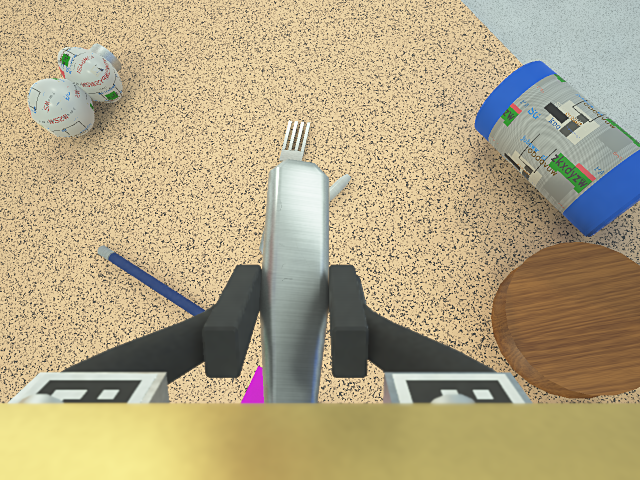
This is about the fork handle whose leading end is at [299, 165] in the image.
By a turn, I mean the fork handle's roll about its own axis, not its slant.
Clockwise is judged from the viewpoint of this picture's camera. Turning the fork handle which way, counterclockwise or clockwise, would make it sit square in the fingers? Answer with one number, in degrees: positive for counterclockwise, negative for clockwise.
+14
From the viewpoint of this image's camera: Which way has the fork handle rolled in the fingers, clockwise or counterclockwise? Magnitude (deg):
Clockwise, 14°
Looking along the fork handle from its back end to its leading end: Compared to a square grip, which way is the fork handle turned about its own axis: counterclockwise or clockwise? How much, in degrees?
Clockwise, 14°
